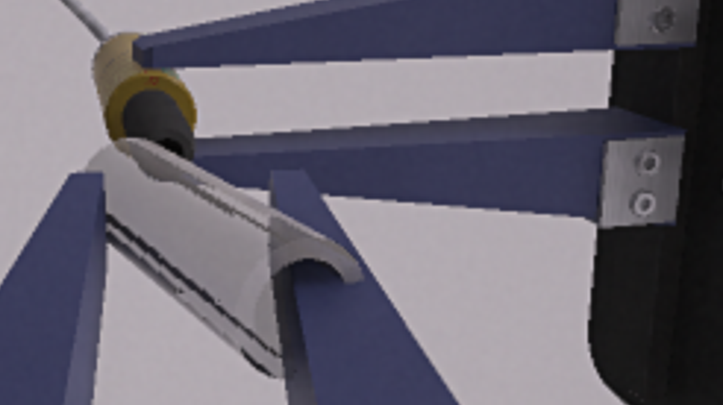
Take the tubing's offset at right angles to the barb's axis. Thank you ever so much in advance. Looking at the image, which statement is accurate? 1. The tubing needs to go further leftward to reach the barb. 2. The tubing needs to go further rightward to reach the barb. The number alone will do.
2
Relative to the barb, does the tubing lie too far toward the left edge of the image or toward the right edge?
It lies too far toward the left edge.
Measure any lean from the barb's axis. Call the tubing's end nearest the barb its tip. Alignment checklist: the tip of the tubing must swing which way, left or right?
right
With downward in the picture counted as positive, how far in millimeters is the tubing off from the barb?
+1.6 mm
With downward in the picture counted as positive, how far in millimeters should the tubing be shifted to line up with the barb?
-1.6 mm
